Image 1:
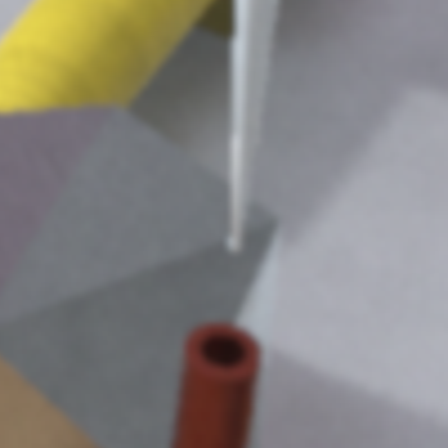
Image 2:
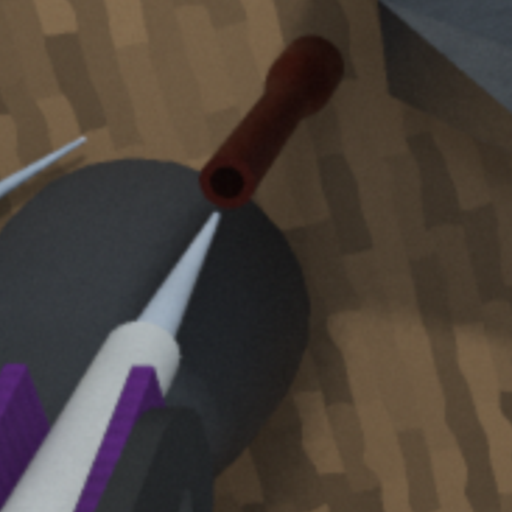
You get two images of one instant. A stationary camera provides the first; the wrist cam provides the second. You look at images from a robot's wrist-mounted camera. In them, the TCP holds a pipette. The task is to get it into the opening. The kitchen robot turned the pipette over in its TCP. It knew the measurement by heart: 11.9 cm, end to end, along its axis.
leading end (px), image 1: (236, 248)
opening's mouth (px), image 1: (223, 350)
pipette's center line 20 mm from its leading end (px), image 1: (246, 129)
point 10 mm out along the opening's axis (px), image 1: (231, 298)
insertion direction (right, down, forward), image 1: [0.03, 0.77, 0.64]
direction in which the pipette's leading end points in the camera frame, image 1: [0.05, 0.82, 0.58]
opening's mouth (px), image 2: (227, 182)
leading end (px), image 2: (216, 216)
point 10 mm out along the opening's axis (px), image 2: (213, 201)
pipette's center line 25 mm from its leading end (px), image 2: (187, 270)
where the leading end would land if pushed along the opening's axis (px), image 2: (239, 183)
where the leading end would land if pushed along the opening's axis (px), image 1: (223, 338)

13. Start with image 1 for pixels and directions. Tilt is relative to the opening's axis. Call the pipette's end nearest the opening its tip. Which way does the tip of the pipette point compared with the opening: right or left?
Right

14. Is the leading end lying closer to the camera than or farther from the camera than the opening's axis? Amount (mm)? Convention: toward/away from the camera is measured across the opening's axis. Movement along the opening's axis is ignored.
2.2 mm farther

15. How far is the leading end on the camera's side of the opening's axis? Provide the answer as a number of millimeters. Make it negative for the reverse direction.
-2.2

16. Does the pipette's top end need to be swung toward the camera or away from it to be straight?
The top end needs to be swung toward the camera.

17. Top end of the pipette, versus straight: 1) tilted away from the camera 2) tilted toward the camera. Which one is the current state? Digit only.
1

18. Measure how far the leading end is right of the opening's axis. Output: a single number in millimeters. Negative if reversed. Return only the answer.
-0.2
